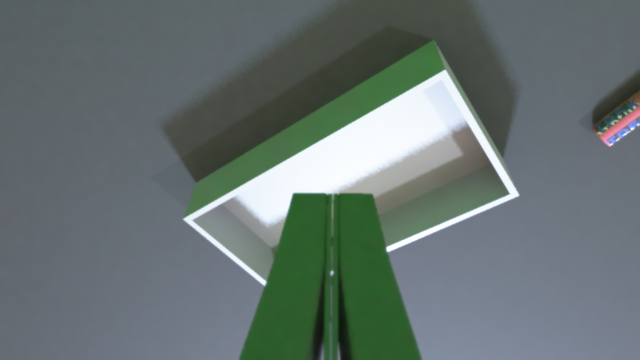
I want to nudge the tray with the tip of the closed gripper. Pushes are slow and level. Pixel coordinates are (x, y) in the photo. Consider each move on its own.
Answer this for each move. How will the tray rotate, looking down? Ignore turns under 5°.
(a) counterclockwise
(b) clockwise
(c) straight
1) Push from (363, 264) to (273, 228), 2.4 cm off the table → b
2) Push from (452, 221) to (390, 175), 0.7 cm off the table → a
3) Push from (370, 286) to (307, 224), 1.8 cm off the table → b
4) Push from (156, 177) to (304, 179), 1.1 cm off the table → a
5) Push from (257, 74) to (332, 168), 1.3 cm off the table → c
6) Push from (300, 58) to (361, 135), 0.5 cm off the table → b
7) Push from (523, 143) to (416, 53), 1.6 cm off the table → a
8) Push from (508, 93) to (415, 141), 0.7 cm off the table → c
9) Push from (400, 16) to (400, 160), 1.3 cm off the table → b
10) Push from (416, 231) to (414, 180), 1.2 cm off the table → a
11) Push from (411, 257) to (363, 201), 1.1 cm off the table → c
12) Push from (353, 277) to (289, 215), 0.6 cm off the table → b
